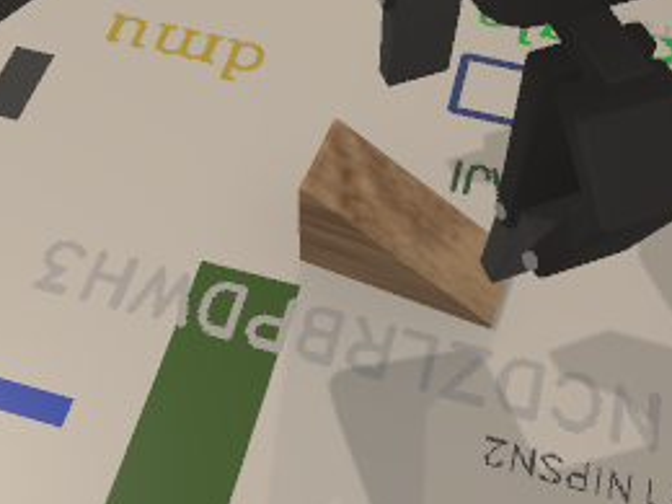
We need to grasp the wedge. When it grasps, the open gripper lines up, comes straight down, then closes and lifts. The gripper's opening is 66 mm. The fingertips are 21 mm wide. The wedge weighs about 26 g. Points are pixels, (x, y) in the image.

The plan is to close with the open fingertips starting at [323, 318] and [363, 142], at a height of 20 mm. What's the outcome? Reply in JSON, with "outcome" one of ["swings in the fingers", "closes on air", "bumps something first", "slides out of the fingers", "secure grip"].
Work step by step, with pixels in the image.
Way in: clear.
The fingers overlap it by 23 mm from their tips.
Width at the pads: 28 mm
Once gripped, the pads press on it head-on.
Weight: about 26 g
Center of mass: [383, 226], 14 mm horizontally from the middle of where it's gripped
The pads can hold that.
Answer: {"outcome": "secure grip"}
